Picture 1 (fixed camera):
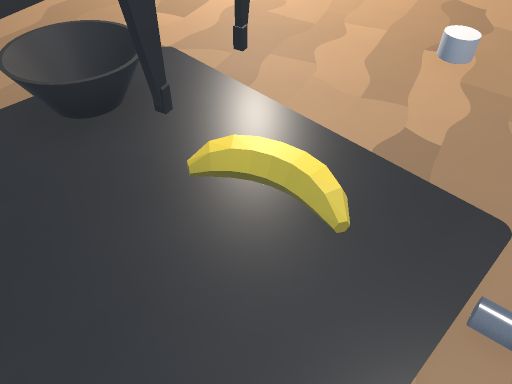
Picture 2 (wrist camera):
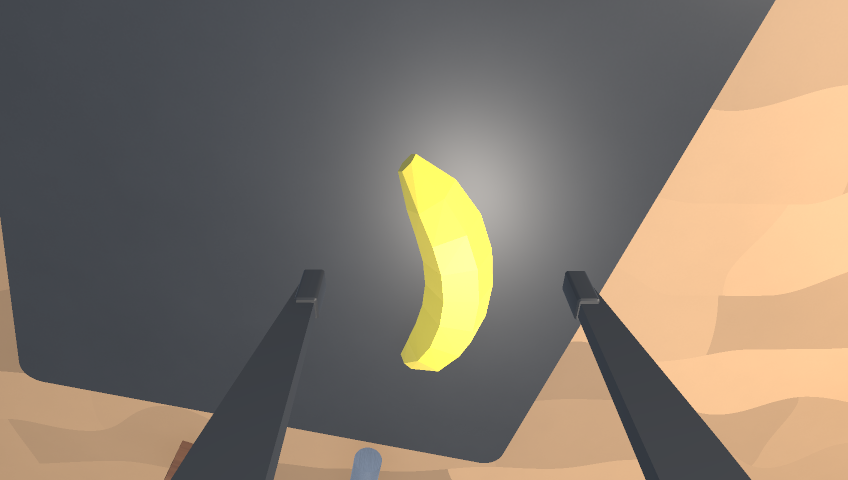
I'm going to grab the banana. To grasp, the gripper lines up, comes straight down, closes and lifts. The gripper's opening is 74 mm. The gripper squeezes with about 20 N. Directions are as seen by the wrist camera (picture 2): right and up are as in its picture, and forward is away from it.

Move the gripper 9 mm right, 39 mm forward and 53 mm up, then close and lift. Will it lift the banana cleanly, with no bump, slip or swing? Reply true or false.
false

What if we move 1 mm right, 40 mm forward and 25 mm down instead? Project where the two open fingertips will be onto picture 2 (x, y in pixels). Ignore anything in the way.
[347, 335] and [537, 336]

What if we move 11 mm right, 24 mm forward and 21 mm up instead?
[370, 214] and [576, 215]

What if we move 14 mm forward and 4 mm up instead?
[333, 263] and [552, 264]

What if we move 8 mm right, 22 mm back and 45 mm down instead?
[339, 452] and [614, 451]

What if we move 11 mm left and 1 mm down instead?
[291, 280] and [529, 282]

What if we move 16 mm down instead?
[325, 331] and [563, 332]

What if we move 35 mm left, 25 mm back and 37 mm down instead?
[173, 428] and [457, 427]

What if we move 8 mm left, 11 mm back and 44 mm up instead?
[290, 128] and [546, 130]
